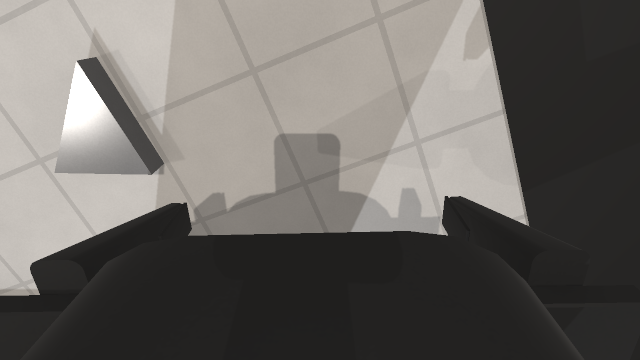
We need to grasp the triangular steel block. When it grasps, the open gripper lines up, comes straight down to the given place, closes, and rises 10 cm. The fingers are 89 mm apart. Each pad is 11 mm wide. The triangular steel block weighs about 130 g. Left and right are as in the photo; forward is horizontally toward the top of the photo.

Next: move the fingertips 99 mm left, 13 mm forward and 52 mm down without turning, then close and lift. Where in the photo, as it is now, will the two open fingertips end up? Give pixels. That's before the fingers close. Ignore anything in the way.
(13, 135) and (201, 130)

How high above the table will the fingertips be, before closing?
7 mm

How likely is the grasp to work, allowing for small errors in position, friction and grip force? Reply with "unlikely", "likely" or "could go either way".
likely
